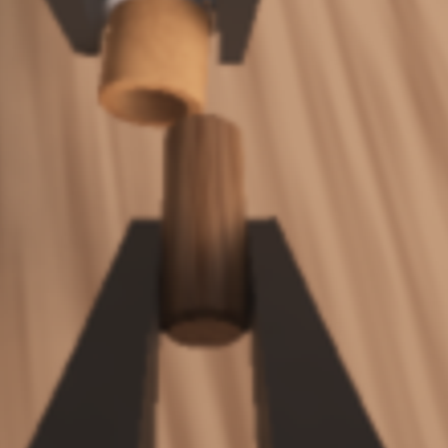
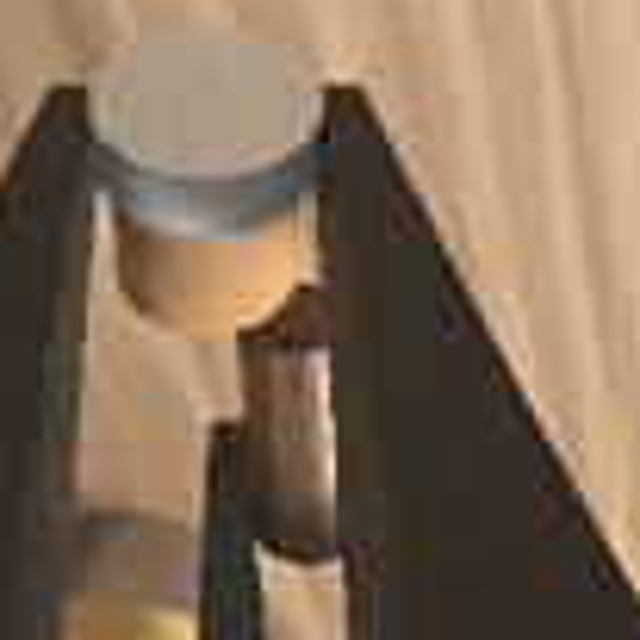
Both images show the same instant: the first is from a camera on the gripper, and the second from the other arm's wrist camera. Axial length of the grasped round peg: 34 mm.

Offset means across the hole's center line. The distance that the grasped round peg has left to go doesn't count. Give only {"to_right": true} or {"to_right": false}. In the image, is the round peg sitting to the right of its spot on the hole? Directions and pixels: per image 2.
{"to_right": true}
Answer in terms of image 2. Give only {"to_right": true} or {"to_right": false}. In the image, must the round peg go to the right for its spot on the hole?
{"to_right": false}
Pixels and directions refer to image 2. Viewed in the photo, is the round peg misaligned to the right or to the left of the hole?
Right
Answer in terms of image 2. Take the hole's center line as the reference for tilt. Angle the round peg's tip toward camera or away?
toward
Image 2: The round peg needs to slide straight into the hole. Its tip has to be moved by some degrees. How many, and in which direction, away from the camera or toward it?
12 degrees, toward the camera.
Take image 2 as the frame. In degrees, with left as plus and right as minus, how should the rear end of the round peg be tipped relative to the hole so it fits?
+5°
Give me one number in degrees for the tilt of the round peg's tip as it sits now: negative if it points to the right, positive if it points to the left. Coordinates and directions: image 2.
+5°
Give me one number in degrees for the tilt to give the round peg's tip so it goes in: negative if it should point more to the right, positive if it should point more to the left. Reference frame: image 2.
-5°
